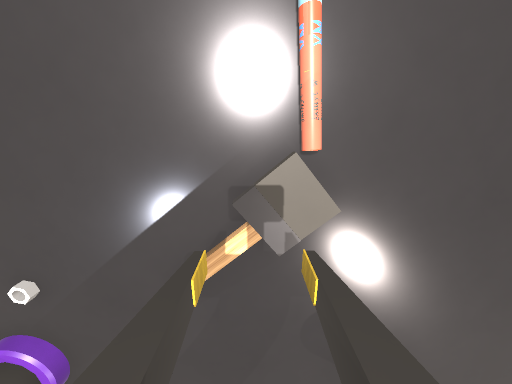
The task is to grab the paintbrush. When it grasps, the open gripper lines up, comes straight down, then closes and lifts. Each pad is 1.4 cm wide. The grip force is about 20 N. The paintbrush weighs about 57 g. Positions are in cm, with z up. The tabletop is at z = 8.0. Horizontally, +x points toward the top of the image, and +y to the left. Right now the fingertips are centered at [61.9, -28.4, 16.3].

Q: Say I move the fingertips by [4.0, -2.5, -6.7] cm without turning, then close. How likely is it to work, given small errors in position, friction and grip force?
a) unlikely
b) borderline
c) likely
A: a

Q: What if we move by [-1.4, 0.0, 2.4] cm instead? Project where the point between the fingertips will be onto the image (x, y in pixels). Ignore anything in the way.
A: [254, 318]

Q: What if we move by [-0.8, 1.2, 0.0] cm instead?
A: [232, 274]

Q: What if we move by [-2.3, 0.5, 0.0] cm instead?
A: [246, 295]

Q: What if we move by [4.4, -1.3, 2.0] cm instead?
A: [287, 194]

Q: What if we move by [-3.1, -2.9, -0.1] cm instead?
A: [302, 304]

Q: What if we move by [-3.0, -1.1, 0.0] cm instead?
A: [272, 305]

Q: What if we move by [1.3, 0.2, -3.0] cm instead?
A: [251, 217]

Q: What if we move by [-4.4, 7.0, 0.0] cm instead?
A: [141, 324]
